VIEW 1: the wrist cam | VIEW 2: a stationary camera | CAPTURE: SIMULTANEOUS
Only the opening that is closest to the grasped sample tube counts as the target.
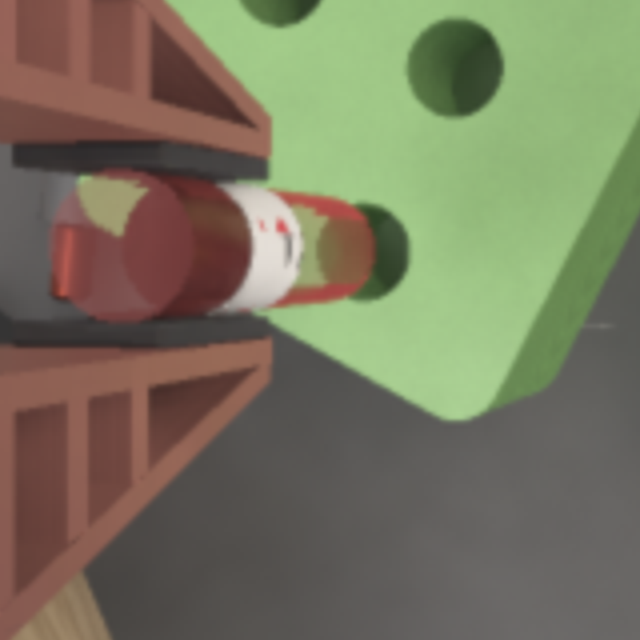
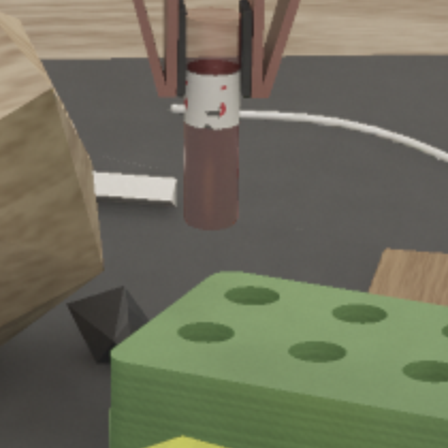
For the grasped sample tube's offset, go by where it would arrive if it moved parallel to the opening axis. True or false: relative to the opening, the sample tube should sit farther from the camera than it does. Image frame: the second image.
True

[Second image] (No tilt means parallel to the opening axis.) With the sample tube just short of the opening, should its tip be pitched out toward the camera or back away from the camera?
Out toward the camera

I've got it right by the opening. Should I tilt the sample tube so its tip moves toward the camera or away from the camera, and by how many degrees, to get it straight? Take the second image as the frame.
Tip toward the camera, 2°

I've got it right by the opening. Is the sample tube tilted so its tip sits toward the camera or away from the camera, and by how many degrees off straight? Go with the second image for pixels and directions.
Tip away from the camera, 2°
